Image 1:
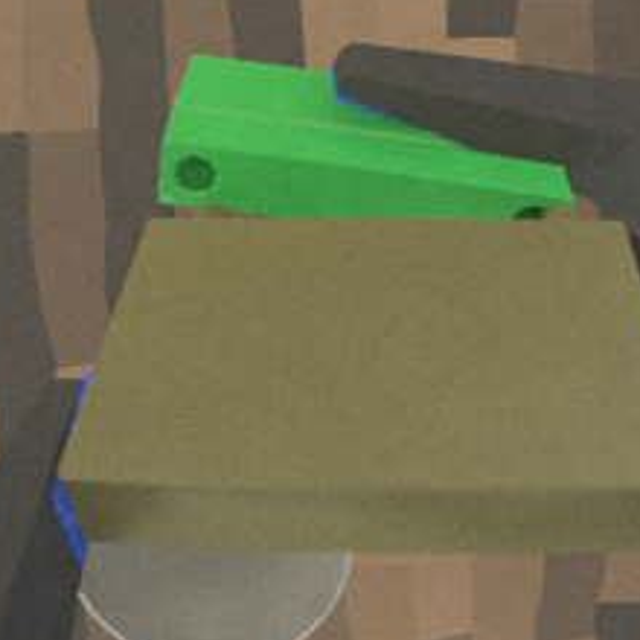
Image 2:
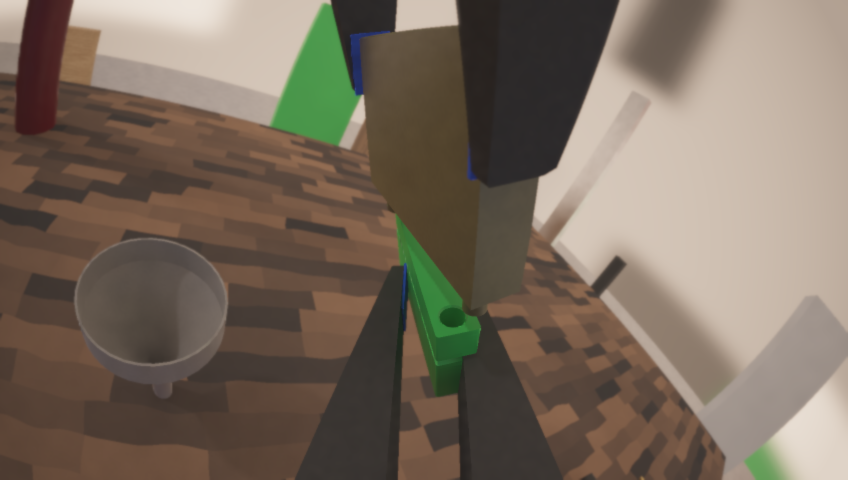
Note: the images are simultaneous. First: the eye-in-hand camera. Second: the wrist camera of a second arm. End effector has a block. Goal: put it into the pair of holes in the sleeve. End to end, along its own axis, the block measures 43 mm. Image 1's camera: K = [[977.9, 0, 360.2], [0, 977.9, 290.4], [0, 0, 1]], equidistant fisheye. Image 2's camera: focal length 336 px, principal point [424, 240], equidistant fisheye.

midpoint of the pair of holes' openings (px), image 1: [367, 200]
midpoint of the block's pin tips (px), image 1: [386, 216]
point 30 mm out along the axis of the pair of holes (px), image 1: [370, 388]
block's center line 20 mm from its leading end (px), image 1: [382, 333]
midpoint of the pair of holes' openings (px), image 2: [427, 250]
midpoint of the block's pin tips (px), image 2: [427, 250]
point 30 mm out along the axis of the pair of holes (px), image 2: [424, 114]
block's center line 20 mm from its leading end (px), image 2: [425, 159]
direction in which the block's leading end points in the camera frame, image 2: [0.03, 0.83, 0.55]
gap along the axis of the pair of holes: 1.9 mm
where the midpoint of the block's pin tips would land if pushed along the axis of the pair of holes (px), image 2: [427, 257]
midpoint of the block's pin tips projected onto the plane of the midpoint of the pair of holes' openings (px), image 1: [386, 207]

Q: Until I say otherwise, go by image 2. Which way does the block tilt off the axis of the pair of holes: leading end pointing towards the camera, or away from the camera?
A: towards

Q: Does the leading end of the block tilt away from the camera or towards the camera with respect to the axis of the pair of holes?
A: towards

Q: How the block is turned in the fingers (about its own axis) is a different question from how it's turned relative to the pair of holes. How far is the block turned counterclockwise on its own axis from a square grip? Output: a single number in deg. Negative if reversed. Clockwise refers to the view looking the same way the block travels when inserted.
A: 0

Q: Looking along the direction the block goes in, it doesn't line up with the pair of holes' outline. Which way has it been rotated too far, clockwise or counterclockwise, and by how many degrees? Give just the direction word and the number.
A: counterclockwise 11

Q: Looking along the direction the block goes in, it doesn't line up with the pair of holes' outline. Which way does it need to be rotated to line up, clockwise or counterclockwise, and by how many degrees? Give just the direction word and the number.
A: clockwise 11

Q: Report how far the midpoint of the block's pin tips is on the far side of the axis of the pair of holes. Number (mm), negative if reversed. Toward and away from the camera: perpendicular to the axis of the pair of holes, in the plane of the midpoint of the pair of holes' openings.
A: -2.3

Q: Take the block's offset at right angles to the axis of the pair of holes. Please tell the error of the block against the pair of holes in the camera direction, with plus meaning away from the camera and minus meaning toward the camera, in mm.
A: -2.3 mm

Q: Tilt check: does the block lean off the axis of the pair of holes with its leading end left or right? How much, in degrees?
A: 0°

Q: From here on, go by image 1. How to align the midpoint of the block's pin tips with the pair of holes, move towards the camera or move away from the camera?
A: towards

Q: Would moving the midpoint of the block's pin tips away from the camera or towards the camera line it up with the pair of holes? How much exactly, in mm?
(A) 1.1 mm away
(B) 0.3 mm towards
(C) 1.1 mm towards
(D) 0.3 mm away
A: C

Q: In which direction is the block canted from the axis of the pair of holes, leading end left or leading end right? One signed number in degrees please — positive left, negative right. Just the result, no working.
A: -3
